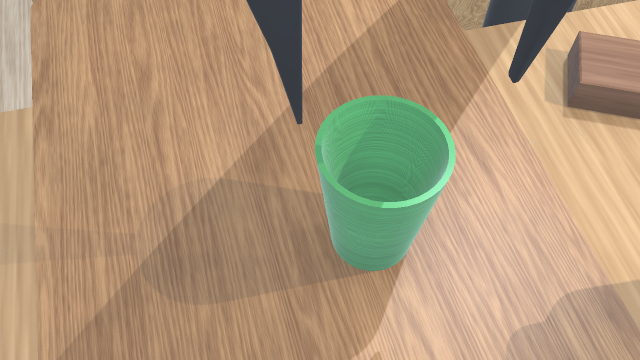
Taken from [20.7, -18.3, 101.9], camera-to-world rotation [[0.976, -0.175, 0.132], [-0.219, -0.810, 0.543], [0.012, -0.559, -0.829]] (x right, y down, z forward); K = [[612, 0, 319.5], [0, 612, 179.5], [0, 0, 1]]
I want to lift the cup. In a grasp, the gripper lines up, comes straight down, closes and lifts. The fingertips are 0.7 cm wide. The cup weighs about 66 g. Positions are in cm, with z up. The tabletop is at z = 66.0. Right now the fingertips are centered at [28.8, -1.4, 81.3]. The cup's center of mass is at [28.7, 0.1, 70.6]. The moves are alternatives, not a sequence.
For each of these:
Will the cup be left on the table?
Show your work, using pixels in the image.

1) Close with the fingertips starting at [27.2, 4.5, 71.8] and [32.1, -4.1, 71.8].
Open fingertips: [336, 134] and [458, 237]
Their height above the table: 5.8 cm
Way in: clear.
The fingers overlap it by 3.8 cm from their tips.
Width at the pads: 7.2 cm
Once gripped, the pads press on it about 10° from head-on.
Weight: about 66 g
Center of mass: [376, 198], 0.9 cm horizontally from the middle of where it's gripped
The pads can hold that.
Answer: No.

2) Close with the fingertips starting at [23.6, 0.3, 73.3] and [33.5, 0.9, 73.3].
Open fingertips: [292, 186] and [456, 147]
Their height above the table: 7.3 cm
Way in: clear.
The fingers overlap it by 2.3 cm from their tips.
Width at the pads: 7.4 cm
Once gripped, the pads press on it about 5° from head-on.
Weight: about 66 g
Center of mass: [376, 198], 0.5 cm horizontally from the middle of where it's gripped
The pads can hold that.
Answer: No.
